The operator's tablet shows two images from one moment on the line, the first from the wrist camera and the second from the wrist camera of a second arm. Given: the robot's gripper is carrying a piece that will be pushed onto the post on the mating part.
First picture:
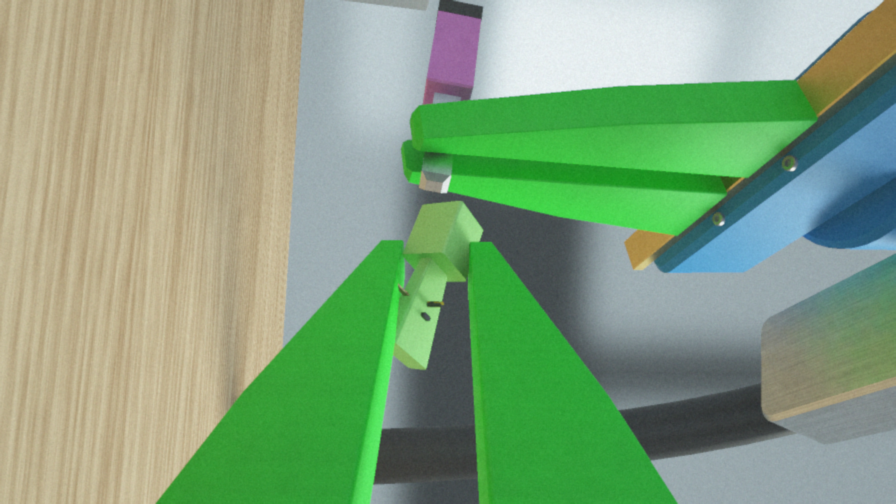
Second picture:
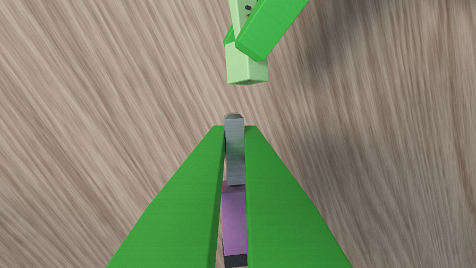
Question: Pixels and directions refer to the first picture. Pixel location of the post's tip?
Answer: [433, 186]

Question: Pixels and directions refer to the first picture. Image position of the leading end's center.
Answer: [452, 217]

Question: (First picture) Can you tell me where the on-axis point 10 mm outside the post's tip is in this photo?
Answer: [429, 215]

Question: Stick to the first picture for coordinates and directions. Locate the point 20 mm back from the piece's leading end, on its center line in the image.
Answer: [429, 281]

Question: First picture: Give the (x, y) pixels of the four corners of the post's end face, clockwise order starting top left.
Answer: [426, 180], [443, 183], [441, 192], [424, 189]

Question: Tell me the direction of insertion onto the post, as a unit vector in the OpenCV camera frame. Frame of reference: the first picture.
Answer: [0.10, -0.87, 0.49]

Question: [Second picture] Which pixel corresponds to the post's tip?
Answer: [233, 113]

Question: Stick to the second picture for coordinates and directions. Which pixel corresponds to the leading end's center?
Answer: [248, 82]

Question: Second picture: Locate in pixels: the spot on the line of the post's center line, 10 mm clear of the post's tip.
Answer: [232, 90]

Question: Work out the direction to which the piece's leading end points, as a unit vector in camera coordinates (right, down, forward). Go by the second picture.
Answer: [0.07, 1.00, 0.03]

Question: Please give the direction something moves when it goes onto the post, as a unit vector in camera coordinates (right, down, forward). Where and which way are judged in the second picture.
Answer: [0.03, 0.97, 0.23]

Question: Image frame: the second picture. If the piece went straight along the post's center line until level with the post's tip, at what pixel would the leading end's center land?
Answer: [249, 114]

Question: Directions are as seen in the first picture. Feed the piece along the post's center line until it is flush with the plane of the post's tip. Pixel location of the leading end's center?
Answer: [457, 177]

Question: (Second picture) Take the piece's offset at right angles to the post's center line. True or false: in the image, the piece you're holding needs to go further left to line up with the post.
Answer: True

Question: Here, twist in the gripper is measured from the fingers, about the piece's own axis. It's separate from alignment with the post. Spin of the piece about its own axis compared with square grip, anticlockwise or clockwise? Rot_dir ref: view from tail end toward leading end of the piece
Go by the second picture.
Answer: anticlockwise

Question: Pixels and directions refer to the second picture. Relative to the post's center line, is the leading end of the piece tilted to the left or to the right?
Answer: right

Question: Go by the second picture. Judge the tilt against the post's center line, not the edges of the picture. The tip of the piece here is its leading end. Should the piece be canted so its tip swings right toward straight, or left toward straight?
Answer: Left

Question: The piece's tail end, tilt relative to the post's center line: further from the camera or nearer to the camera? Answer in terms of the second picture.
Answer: further

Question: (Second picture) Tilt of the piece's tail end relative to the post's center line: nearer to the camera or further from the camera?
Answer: further

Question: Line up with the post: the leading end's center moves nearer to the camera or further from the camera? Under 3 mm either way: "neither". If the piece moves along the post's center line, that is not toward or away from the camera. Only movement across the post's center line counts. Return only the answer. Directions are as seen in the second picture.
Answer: further
